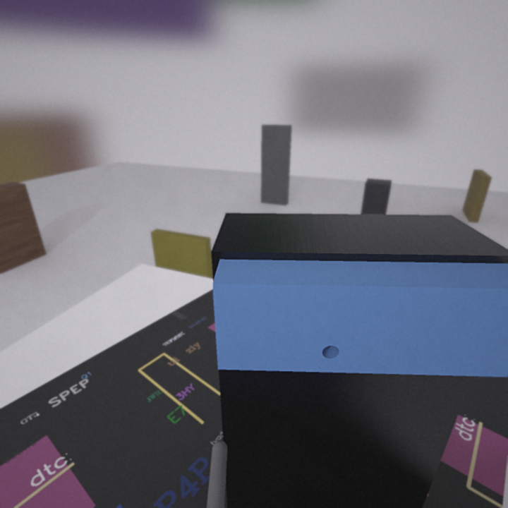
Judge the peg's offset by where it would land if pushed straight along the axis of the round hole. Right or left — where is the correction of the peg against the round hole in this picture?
Right
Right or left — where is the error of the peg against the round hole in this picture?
Left
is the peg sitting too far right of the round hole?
no
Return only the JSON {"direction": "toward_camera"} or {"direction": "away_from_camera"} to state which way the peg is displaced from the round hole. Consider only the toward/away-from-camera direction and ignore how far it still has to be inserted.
{"direction": "away_from_camera"}
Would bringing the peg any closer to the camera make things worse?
No
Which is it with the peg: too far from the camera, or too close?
Too far from the camera, 26.0 mm.
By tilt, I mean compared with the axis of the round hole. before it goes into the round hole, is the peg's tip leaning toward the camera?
no
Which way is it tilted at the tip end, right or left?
left
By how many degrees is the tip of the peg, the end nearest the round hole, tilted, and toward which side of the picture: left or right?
4° to the left
